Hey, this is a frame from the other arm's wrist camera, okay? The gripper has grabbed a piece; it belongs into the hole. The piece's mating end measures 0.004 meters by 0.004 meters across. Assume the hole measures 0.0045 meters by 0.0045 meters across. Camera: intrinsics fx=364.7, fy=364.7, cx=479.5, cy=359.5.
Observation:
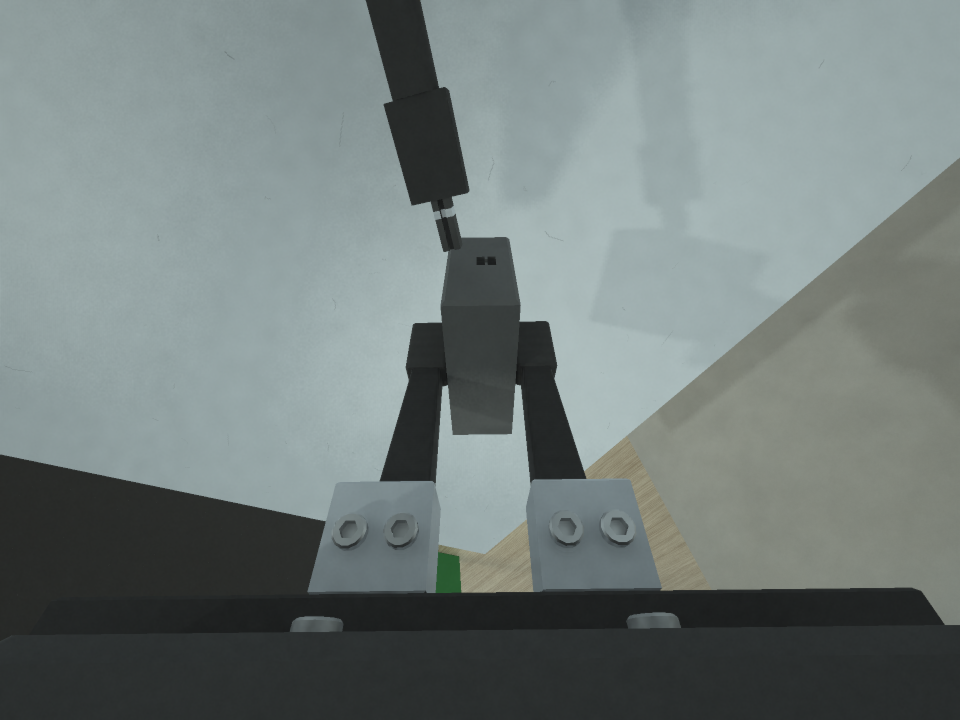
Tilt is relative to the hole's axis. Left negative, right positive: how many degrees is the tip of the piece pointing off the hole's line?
11°
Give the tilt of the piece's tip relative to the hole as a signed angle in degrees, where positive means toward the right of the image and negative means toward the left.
+11°
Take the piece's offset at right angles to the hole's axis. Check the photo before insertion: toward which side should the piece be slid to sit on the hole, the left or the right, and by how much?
The right, 7.5 mm
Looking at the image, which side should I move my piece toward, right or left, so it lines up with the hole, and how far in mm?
Right, 7.5 mm
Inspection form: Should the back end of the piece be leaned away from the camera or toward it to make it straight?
The back end should be leaned 11° toward the camera.
